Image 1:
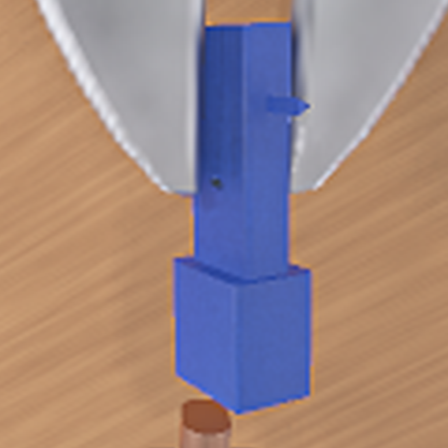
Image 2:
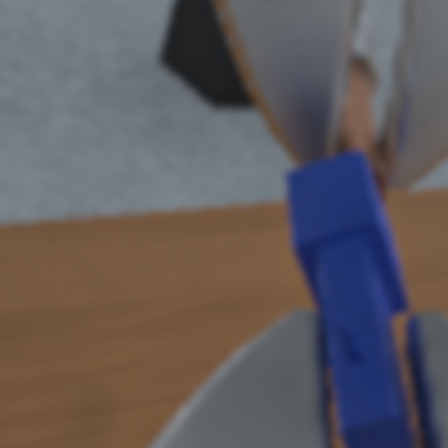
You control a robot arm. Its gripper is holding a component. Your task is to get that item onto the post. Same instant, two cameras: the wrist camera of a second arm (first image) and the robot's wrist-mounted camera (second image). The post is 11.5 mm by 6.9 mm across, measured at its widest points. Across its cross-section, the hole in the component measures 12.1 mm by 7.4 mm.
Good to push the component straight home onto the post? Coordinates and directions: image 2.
No. Swing the component's tail end 2° to the left and 3° toward the viewer, pivoting on its leading end. Twist it 25° clockwise, as seen from its tail end. Shift the component 0.0036 m to the right and 0.0039 m away from the viewer. Then guide it straight on.
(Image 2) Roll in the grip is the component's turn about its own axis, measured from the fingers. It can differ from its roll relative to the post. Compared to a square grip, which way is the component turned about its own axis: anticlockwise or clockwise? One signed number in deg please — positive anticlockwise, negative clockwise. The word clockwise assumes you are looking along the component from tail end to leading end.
20
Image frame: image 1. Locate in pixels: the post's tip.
(205, 415)
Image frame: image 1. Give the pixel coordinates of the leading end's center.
(240, 385)
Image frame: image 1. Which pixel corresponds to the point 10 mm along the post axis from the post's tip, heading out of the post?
(207, 351)
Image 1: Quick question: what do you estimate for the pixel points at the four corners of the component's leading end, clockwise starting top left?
(174, 375), (243, 358), (313, 396), (237, 416)
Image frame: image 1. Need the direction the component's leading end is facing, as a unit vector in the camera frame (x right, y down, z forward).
[0.05, 0.95, 0.29]
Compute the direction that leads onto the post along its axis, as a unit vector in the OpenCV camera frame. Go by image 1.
[0.00, 0.95, 0.33]
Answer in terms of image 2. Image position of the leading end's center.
(339, 202)
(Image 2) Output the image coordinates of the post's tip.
(362, 199)
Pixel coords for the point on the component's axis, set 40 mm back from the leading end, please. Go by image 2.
(375, 407)
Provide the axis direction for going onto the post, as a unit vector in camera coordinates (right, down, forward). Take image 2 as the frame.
[0.00, -0.46, 0.89]
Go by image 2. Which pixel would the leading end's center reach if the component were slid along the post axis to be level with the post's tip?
(336, 180)
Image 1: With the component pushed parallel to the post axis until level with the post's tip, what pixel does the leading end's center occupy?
(238, 424)
